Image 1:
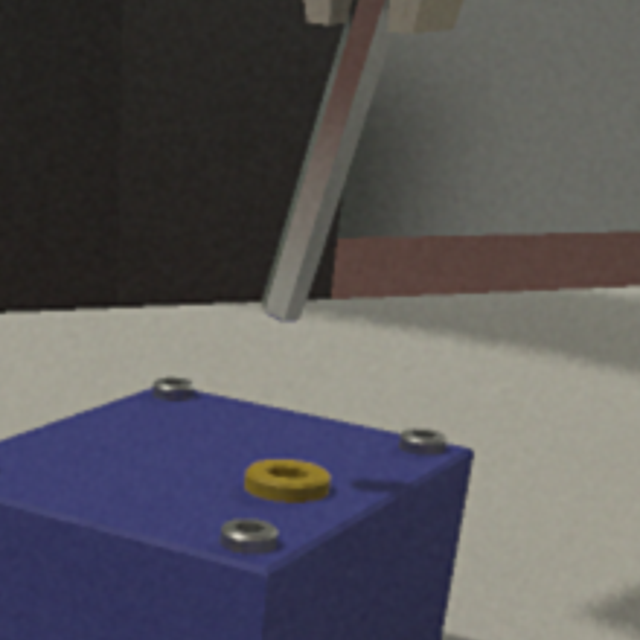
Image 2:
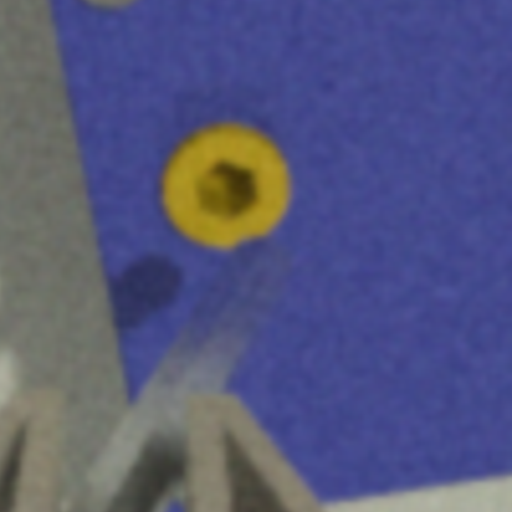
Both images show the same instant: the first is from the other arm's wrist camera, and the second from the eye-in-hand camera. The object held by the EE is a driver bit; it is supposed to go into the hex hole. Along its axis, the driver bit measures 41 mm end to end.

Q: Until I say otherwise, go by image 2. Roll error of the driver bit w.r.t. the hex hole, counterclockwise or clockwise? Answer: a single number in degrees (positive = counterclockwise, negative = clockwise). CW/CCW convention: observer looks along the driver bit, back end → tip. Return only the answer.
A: -21.6
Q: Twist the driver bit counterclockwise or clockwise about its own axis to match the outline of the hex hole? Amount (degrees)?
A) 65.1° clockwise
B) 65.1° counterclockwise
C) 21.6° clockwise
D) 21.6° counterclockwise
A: D
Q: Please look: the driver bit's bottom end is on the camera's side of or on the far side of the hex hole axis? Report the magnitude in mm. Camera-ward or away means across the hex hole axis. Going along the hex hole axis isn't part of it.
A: camera's side, 2.0 mm
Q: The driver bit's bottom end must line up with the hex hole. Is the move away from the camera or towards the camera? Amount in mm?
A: away, 2.0 mm
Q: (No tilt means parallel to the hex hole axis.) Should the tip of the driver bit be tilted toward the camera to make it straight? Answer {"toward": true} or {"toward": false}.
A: {"toward": true}
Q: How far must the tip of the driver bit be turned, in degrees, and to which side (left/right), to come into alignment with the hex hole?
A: 17.0 degrees, left
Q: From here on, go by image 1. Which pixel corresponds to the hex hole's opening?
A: (288, 471)
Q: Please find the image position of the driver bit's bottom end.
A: (280, 313)
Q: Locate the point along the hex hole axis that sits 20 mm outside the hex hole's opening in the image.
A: (305, 291)
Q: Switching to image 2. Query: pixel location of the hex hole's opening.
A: (226, 192)
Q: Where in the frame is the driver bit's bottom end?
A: (263, 261)
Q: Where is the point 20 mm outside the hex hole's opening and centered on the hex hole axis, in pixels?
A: (243, 304)
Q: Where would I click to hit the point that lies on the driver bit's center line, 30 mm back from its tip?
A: (144, 464)
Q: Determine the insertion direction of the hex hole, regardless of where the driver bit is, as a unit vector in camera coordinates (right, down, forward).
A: [-0.02, -0.36, 0.93]
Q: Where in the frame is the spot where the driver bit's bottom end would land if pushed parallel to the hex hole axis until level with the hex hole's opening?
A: (246, 166)
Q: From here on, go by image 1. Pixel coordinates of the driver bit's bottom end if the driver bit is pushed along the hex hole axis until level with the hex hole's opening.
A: (266, 471)
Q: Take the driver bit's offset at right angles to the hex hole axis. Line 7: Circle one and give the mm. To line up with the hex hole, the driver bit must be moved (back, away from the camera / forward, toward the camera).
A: Back, away from the camera, 0.9 mm
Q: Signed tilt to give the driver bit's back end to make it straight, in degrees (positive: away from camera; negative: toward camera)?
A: +12.4°
